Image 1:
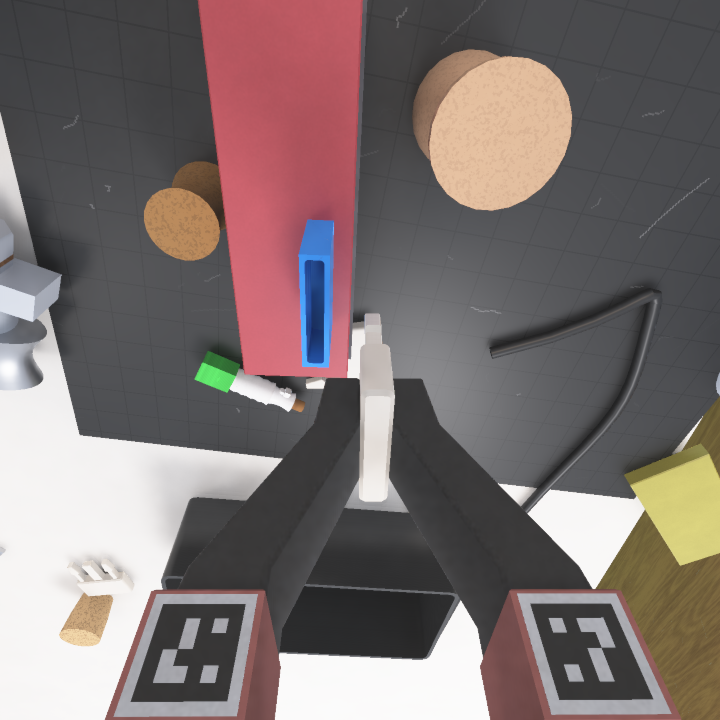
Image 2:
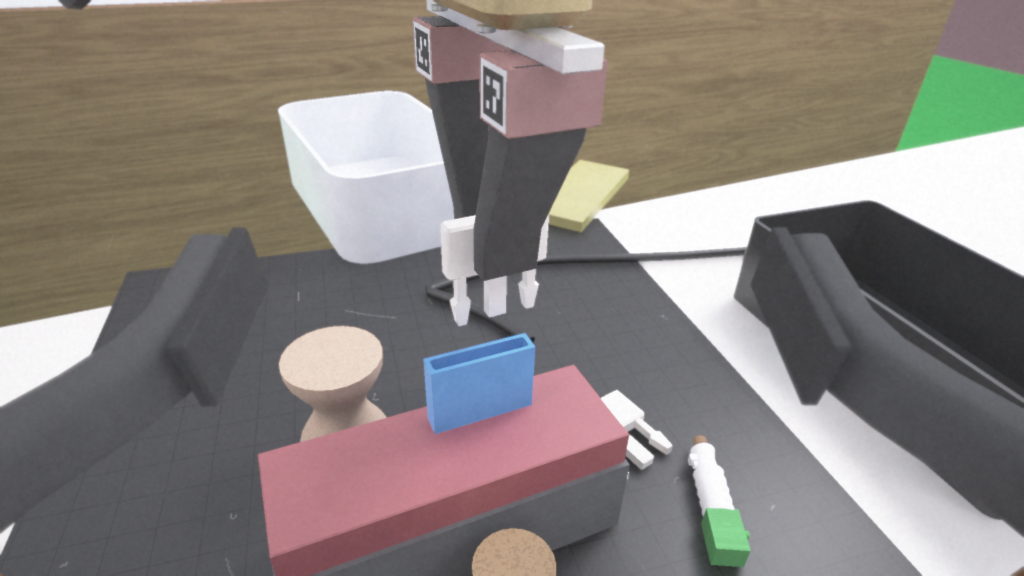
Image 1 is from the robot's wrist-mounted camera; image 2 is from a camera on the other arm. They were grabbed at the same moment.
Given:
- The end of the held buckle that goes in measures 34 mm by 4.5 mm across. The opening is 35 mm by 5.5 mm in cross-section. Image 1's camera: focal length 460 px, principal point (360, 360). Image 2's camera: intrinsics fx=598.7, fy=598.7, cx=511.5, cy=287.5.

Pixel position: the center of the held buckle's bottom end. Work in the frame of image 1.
(370, 356)

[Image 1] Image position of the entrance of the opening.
(315, 315)

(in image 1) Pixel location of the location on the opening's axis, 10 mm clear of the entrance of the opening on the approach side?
(312, 333)

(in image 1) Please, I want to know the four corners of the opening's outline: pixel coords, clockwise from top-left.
(304, 259), (324, 260), (324, 363), (306, 363)

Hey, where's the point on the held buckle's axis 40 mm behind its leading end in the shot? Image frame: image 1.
(375, 453)

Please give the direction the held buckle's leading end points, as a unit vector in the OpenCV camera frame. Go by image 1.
[-0.01, -0.59, 0.81]

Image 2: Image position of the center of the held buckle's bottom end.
(494, 312)

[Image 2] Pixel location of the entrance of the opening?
(480, 352)

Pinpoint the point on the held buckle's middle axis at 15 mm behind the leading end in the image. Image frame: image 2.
(495, 278)

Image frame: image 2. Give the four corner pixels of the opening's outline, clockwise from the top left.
(429, 360), (523, 336), (529, 345), (434, 370)

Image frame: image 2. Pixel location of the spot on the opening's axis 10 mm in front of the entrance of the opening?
(480, 329)

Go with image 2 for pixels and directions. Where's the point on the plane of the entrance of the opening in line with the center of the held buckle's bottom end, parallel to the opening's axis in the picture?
(494, 317)

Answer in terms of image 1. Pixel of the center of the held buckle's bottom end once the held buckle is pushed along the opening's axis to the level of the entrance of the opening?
(370, 352)

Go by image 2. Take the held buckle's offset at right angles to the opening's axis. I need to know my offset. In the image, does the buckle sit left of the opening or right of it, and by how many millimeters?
Right of it, 5 mm

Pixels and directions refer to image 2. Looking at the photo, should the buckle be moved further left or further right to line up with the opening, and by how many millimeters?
Further left, 5 mm

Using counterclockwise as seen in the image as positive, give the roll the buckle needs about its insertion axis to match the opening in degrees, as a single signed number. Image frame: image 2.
-2

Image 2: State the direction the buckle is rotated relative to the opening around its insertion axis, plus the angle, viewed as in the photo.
counterclockwise, 2°

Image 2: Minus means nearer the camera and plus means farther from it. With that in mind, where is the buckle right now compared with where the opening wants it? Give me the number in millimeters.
+21 mm

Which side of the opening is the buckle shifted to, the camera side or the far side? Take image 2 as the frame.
The far side, 21 mm.
